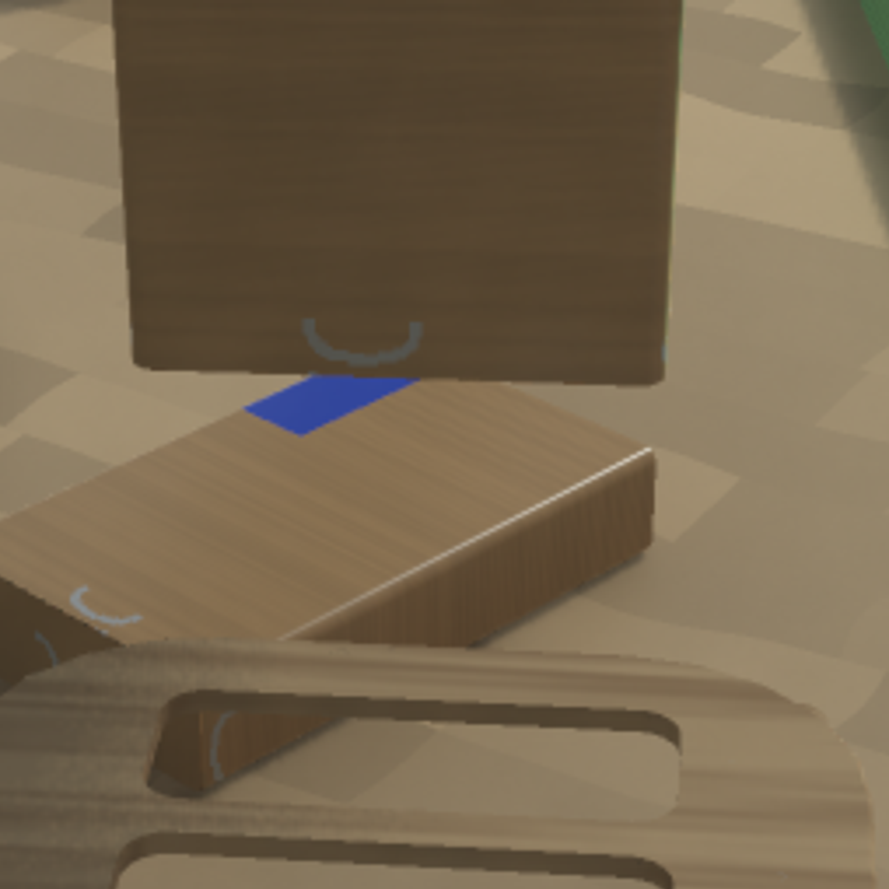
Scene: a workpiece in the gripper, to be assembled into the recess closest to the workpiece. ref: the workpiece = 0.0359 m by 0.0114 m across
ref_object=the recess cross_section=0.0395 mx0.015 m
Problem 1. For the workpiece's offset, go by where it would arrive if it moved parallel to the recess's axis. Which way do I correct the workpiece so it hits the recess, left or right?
right
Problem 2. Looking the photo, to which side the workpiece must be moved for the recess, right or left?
Right
